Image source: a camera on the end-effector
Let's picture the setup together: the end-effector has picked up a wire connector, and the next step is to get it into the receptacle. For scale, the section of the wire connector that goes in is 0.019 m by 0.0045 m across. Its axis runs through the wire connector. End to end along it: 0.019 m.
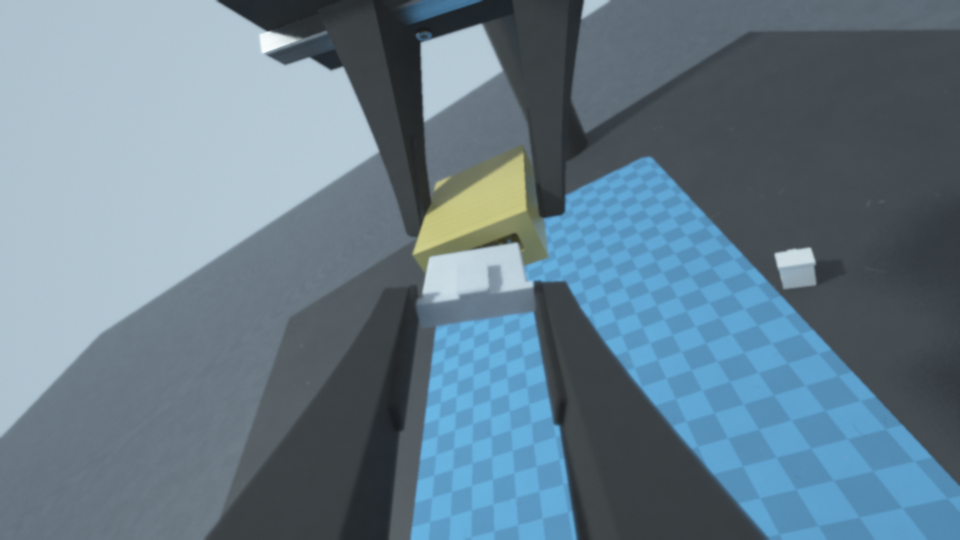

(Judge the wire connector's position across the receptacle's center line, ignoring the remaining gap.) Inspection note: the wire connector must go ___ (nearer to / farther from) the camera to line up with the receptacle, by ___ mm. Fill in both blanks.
Farther from, 1.6 mm
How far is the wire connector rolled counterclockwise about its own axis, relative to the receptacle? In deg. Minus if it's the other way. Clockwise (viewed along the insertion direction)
-16
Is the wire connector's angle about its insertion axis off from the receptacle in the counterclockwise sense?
No.
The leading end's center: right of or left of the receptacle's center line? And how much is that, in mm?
Left, 0.9 mm
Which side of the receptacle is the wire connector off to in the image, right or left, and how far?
Left, 0.9 mm
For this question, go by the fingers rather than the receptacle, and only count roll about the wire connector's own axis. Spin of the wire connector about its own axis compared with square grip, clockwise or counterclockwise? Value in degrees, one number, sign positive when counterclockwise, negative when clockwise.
8
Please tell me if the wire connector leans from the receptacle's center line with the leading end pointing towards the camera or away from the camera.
Away
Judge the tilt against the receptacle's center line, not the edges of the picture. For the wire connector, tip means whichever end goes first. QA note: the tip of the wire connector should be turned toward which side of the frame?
Right
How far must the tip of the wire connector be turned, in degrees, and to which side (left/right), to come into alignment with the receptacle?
4 degrees, right
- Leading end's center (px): (475, 258)
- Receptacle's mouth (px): (479, 256)
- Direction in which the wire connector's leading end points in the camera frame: [-0.02, -0.49, 0.87]
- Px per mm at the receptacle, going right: 4.5
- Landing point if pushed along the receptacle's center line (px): (476, 249)
